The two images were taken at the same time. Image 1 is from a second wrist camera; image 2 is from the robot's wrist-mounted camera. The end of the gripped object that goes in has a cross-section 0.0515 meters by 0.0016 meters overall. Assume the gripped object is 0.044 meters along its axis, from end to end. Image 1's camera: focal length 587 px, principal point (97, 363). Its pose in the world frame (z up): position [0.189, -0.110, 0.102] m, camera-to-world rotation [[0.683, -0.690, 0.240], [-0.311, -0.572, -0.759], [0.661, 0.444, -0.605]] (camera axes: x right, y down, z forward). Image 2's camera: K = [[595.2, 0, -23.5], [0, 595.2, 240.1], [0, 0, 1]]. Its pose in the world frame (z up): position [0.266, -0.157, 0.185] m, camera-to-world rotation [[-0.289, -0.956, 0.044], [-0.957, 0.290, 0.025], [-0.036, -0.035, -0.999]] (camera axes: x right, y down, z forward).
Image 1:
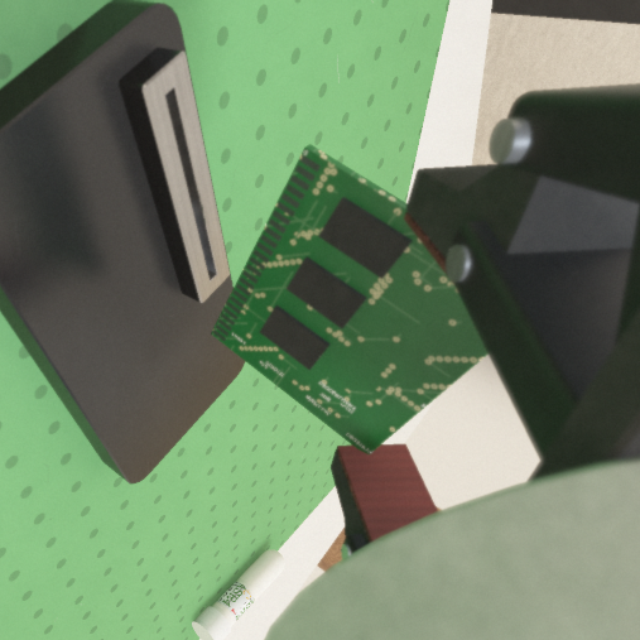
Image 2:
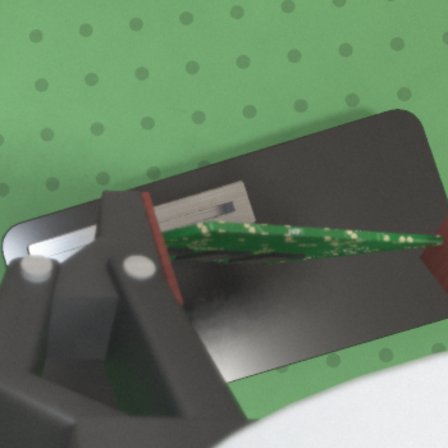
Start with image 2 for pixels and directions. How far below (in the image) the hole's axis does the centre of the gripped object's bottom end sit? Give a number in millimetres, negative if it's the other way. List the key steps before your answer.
Leading end at (177, 257), hole at (141, 234)
Gap along the axis ≈ 20.9 mm
Pushed straight in, it lands at (154, 258)
Its miss has a component of 24.3 px down in the image
Scale that way ≈ 3.63 px/mm
Offset = 24.3 / 3.63 = 6.7 mm
Final answer: +6.7

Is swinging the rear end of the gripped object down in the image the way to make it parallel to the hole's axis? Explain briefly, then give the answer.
Leading end at (177, 257)
30 mm back along its center line: (275, 243)
If it were straight, that would be at (225, 256)
The difference has a component of 13.8 px up in the image
At about 5.24 px/mm, that's 13.8 / 5.24 = 2.6 mm
Its rear end leans asin(2.6 / 30) = 5° that way, so its leading end points down in the image
Final answer: Yes

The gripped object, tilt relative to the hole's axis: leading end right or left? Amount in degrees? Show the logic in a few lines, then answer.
Leading end at (177, 257)
30 mm back along its center line: (275, 243)
If it were straight, that would be at (225, 256)
The difference has a component of 54.0 px right
At about 5.33 px/mm, that's 54.0 / 5.33 = 10.1 mm
Its rear end leans asin(10.1 / 30) = 20° that way, so its leading end points left
Final answer: Left, 20°

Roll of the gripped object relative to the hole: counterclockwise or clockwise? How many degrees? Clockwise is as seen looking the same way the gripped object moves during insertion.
Clockwise, 18°

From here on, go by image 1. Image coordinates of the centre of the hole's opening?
(195, 198)

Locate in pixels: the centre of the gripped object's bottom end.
(251, 254)

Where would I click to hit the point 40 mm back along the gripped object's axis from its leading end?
(425, 378)

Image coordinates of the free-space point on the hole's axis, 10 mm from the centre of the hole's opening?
(230, 211)

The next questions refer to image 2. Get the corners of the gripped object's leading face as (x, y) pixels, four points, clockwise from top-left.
(83, 250), (262, 258), (262, 264), (83, 257)

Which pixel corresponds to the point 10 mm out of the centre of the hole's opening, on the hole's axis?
(150, 232)

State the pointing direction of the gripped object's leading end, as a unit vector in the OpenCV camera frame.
[-0.30, 0.12, 0.95]

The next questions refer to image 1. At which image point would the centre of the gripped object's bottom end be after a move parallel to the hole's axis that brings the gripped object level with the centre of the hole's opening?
(175, 223)

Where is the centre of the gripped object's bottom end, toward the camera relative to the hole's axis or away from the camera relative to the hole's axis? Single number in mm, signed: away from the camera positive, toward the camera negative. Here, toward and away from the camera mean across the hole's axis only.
-3.5
